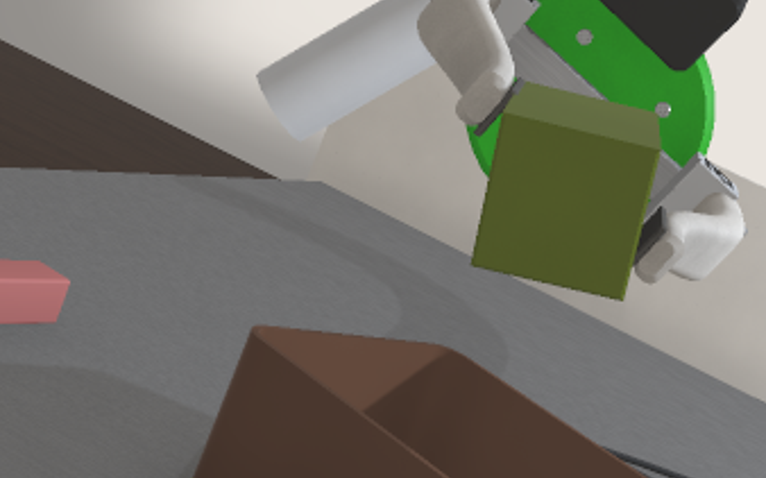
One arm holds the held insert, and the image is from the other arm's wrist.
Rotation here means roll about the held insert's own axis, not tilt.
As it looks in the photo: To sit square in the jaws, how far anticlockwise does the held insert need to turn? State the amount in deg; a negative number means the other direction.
-29.0

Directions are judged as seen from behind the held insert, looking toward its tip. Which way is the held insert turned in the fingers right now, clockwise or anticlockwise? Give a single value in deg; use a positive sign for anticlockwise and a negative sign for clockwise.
-29.0

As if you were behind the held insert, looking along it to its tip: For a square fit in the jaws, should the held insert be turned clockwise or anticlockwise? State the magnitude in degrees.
anticlockwise, 29.0°

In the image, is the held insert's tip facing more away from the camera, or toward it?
toward

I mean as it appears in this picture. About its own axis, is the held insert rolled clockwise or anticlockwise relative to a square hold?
anticlockwise
